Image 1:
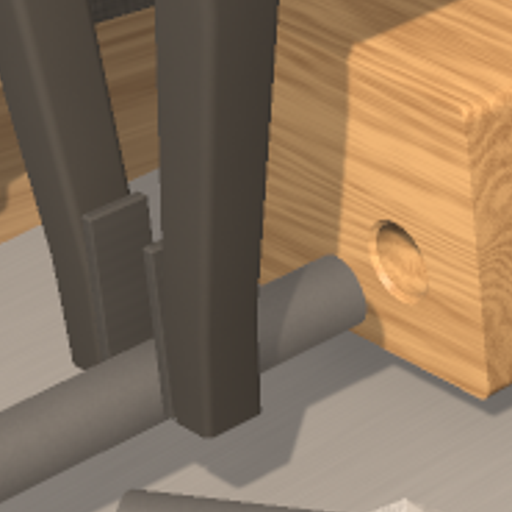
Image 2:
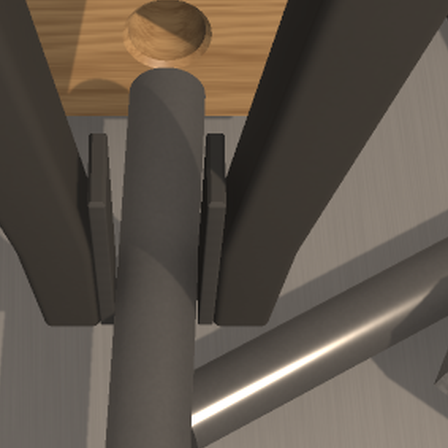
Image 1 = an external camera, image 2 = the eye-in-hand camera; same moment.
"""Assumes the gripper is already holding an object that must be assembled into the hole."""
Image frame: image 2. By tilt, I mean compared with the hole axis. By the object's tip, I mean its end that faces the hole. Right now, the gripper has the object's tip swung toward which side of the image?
Right

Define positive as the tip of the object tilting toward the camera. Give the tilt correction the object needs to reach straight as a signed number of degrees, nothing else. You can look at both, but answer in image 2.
-2
